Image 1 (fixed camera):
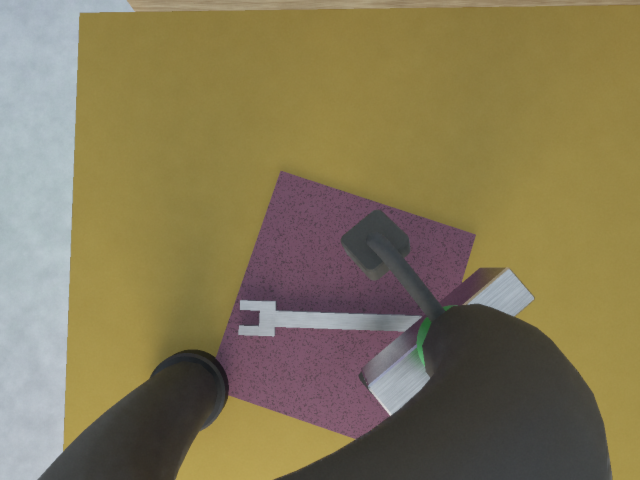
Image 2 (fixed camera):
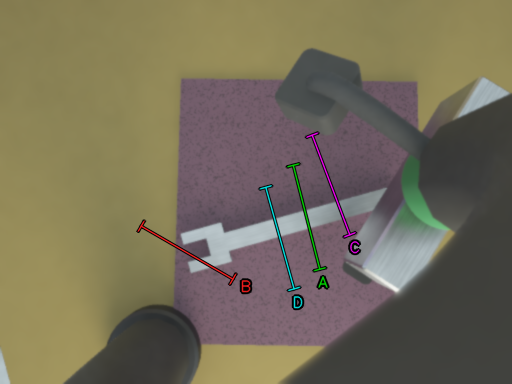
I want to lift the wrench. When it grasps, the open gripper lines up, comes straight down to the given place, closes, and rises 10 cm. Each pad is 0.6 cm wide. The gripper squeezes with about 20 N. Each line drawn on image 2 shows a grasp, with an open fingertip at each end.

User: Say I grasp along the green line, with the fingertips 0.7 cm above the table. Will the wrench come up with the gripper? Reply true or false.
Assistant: true

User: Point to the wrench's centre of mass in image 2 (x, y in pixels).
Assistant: [280, 226]
